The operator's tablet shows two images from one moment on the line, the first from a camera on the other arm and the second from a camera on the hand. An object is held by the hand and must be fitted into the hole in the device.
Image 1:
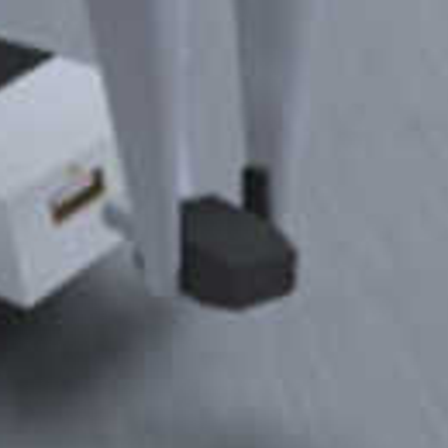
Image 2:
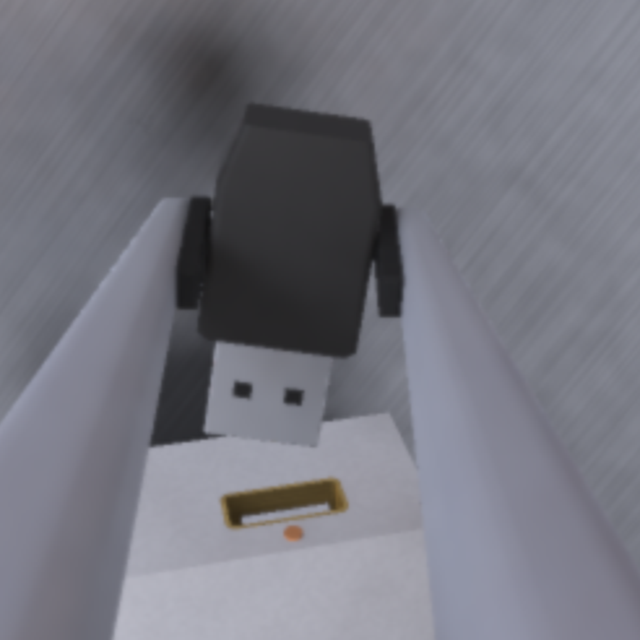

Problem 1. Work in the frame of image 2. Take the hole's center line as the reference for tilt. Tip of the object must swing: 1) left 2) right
2

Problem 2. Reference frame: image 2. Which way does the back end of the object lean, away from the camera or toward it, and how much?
Away from the camera, 2 degrees.

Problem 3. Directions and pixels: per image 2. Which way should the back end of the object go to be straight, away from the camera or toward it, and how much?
Toward the camera, 2 degrees.

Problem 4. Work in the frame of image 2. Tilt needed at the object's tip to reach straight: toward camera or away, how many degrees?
Away, 2°

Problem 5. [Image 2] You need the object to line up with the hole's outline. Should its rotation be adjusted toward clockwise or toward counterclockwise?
It should be adjusted toward counterclockwise.

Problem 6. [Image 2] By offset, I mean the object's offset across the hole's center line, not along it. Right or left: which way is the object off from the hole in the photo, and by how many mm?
Left, 2.0 mm
